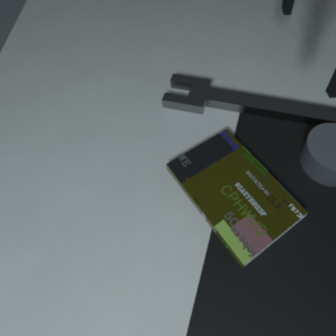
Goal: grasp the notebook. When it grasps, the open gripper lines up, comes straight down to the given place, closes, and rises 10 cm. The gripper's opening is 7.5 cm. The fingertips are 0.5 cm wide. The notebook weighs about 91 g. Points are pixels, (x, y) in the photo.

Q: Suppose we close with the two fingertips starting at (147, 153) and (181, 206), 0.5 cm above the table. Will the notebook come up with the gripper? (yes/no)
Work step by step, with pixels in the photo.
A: Way in: clear.
Between the pads: nothing. They close 0.6 cm to the side of it.
Answer: no
